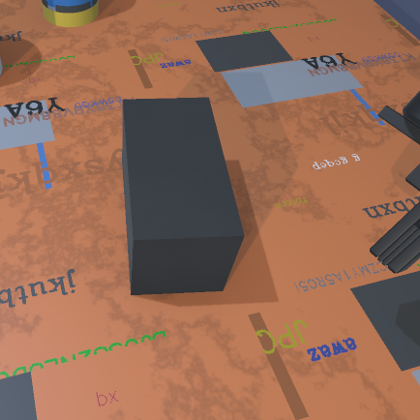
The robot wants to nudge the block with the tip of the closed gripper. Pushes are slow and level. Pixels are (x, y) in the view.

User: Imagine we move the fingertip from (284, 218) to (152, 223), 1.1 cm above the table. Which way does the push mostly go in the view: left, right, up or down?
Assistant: left

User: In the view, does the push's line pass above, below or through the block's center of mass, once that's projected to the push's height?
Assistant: Below it

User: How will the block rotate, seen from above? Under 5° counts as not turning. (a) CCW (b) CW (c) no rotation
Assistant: b
